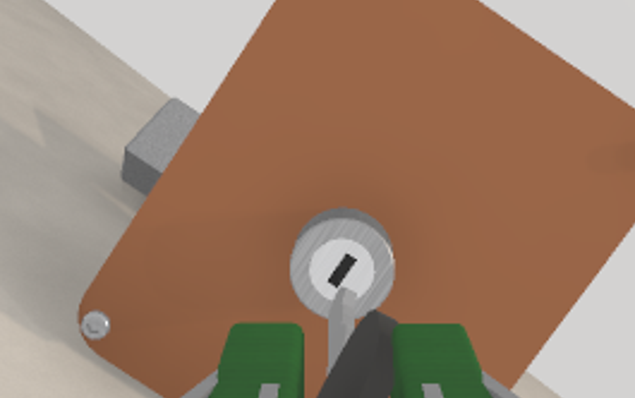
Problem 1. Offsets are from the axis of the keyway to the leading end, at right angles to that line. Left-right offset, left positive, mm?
-1 mm
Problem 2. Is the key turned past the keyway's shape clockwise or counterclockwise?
counterclockwise
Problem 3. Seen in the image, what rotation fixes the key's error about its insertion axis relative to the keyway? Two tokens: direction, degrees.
clockwise 6
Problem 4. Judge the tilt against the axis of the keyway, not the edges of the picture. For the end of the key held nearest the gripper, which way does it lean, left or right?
right
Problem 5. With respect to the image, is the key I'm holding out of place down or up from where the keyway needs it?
up
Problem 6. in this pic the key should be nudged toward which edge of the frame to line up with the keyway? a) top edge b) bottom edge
b
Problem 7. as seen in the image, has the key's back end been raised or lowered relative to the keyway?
it's been lowered.
